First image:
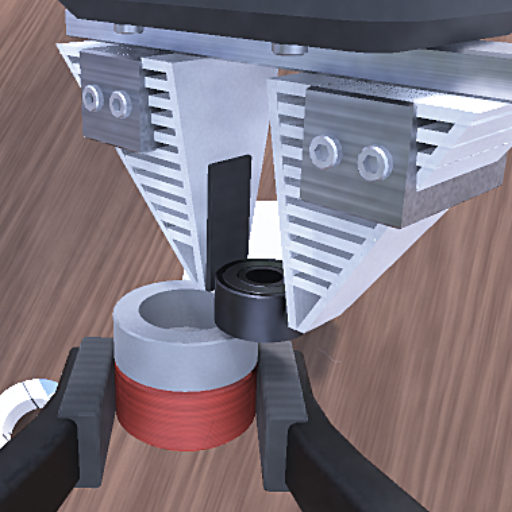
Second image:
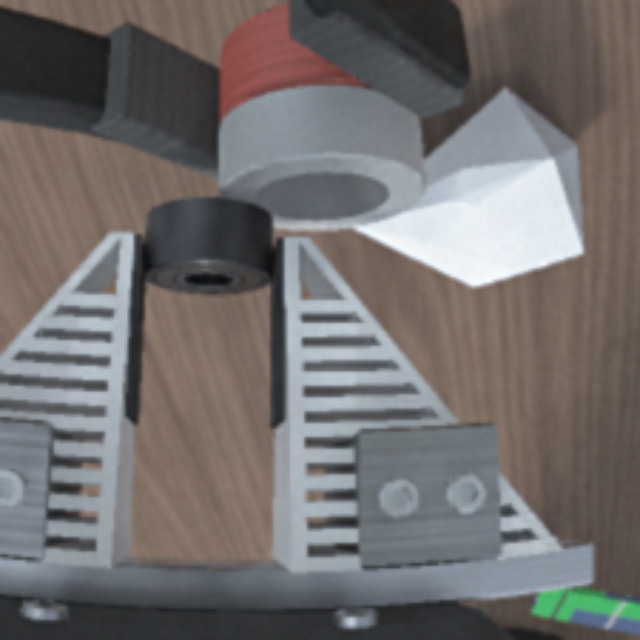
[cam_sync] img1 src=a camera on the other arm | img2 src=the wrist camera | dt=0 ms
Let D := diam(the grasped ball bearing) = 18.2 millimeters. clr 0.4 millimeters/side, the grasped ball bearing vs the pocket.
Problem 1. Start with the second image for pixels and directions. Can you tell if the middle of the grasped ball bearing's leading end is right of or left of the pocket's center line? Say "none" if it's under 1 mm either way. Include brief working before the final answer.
Leading end at [209, 219], pocket at [322, 198]
Gap along the axis ≈ 1.7 mm
Pushed straight in, it lands at [210, 208]
Its miss has a component of 112.1 px left
Scale that way ≈ 7.08 px/mm
Offset = 112.1 / 7.08 = 15.8 mm
Final answer: Left
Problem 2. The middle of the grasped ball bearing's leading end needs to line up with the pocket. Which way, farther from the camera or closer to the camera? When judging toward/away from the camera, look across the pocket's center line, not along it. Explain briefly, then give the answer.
The second image: leading end at [209, 219], pocket at [322, 198]
The first image: leading end at [262, 319], pocket at [186, 308]
Let g be the gap along the axis, d the offset away from the second image's camera, and s the offset to the right in the second image
s ≈ -15.8 mm
In the second image it looks 2.5 mm out along the axis: 0.94 g + 0.35 d + 0.03 s = 2.5
In the first image it looks 14.3 mm across the axis (right is positive): 0.67 d - 0.74 s = 14.3
Solving: g = 1.7 mm, d = 3.9 mm
Final answer: Closer
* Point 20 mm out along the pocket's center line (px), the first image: [186, 213]
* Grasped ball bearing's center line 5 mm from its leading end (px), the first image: [263, 295]
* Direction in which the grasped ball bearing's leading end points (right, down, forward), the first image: [-0.01, 0.94, 0.35]
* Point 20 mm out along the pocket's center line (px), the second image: [325, 340]
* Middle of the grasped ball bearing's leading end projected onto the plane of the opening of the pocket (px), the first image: [262, 327]
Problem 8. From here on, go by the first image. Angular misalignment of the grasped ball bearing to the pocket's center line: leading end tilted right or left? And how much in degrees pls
0°
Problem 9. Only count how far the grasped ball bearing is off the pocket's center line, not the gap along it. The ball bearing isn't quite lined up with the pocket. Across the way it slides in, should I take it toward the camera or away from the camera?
away
